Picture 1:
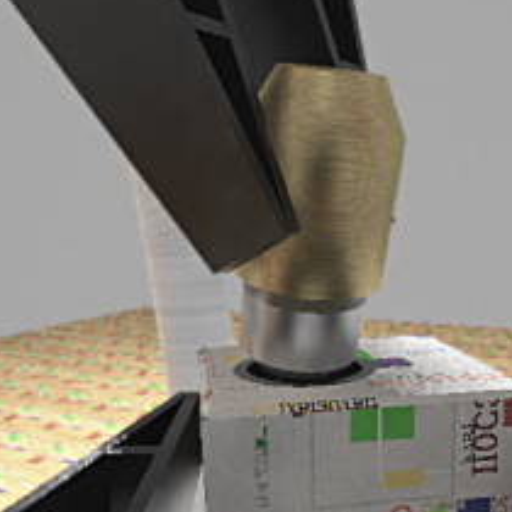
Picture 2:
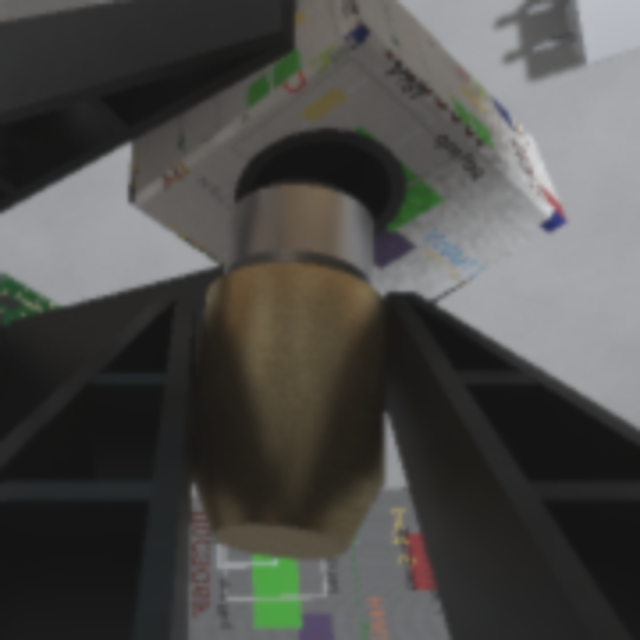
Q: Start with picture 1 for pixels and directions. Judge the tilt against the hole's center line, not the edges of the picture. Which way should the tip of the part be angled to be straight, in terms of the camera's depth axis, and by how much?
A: Toward the camera, 14°
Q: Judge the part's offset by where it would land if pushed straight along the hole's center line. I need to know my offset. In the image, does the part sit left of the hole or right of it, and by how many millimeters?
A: Left of it, 1.2 mm
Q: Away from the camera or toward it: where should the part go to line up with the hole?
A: Away from it
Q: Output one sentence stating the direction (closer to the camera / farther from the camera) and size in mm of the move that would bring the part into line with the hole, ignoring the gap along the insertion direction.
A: Move it 2.1 mm farther from the camera.
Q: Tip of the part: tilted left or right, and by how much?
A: Left by 7°
